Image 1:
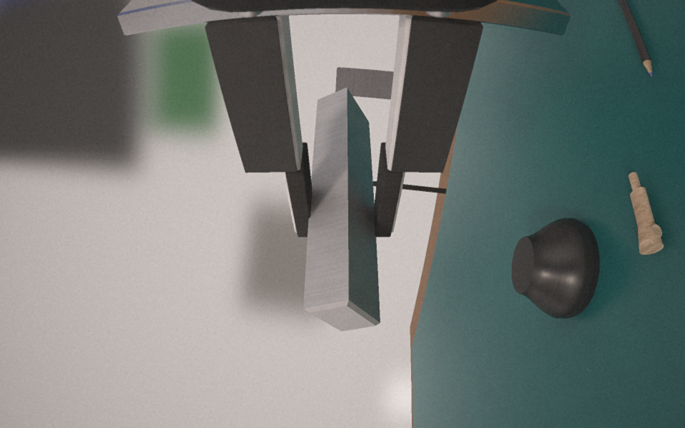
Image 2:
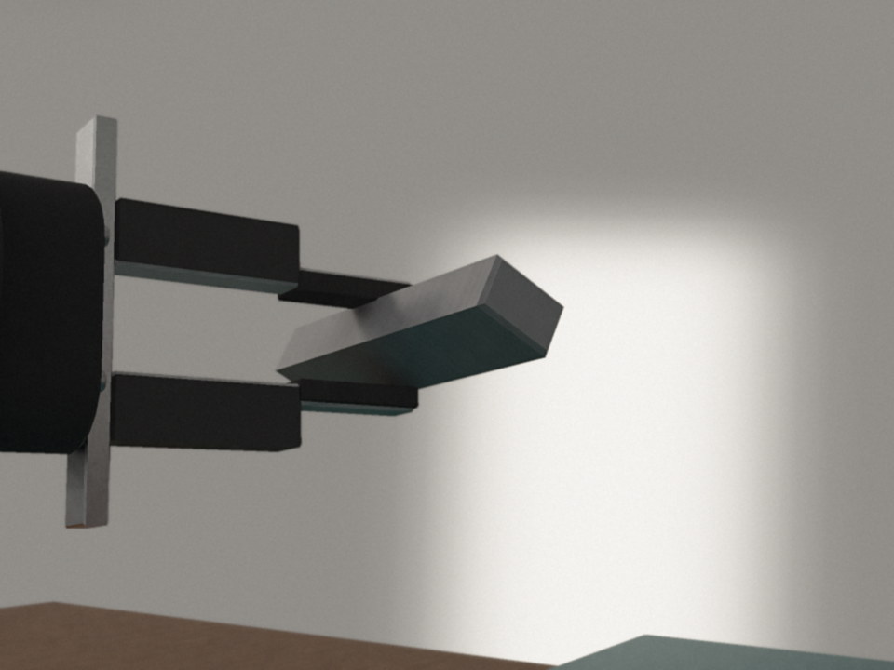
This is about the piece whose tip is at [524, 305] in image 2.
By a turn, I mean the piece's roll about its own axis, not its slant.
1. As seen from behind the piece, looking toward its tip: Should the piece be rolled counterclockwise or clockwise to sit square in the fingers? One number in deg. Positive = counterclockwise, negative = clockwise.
-27
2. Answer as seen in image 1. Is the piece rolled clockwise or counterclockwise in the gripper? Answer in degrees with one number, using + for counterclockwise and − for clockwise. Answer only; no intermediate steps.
+27
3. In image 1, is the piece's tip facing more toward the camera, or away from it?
Away
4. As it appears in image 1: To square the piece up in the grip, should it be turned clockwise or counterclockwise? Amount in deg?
27° clockwise
